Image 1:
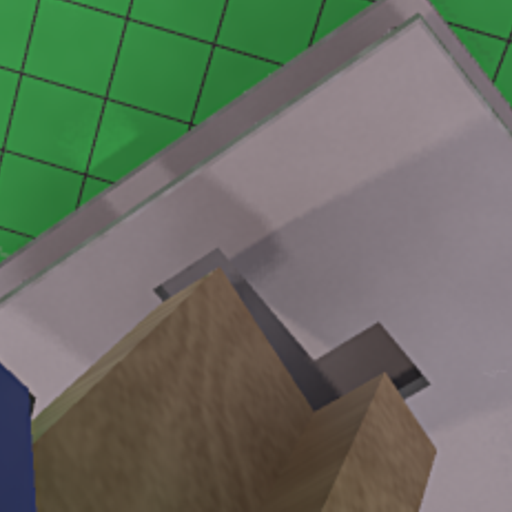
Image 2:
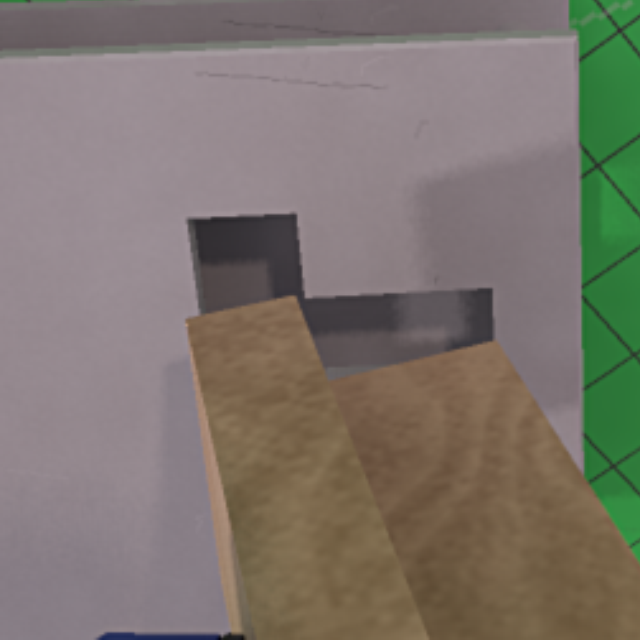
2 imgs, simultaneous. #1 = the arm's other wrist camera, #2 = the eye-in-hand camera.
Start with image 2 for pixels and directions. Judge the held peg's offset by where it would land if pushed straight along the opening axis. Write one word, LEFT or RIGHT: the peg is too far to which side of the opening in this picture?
RIGHT
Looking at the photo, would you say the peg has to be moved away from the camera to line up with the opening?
No
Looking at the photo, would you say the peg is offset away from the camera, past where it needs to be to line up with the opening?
Yes
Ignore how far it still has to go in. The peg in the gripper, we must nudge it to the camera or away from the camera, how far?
To the camera, 1 mm.
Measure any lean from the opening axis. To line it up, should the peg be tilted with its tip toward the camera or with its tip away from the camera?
Tilt it 6° with its tip toward the camera.
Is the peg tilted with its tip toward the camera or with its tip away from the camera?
It's tilted 6° with its tip away from the camera.
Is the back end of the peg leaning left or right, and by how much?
Right, 17°
